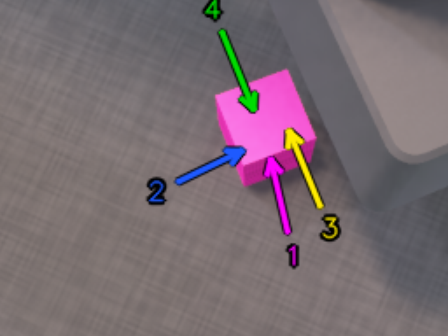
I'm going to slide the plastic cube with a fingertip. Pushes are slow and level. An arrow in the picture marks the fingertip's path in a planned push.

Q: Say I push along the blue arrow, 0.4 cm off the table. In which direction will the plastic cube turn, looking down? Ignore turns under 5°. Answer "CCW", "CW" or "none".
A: none
